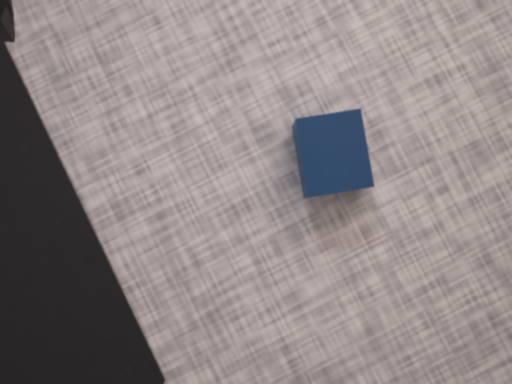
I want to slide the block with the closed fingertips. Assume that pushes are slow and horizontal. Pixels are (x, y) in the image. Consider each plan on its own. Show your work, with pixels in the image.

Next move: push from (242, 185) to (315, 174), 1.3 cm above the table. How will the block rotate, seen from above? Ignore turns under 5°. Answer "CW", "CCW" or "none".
Center of mass: (330, 155)
Looking along the push, its line passes 1.1 cm right of the center of mass.
Pushing on the right turns it counterclockwise.
Answer: CCW

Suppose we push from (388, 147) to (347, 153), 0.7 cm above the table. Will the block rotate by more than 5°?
Center of mass: (330, 155)
The line of the push goes through the center of mass.
That leaves almost no lever to turn it.
Answer: No

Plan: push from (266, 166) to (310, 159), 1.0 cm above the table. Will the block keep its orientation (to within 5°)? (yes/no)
Center of mass: (330, 155)
Looking along the push, its line passes 0.1 cm right of the center of mass.
That leaves almost no lever to turn it.
Answer: yes

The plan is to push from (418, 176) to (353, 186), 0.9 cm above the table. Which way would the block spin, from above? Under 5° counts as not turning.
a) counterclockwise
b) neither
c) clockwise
Center of mass: (330, 155)
Looking along the push, its line passes 2.2 cm left of the center of mass.
Pushing on the left turns it clockwise.
Answer: c

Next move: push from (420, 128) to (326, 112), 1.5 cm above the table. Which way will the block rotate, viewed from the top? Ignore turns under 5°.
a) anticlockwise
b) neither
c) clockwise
Center of mass: (330, 155)
Looking along the push, its line passes 2.7 cm right of the center of mass.
Pushing on the right turns it counterclockwise.
Answer: a
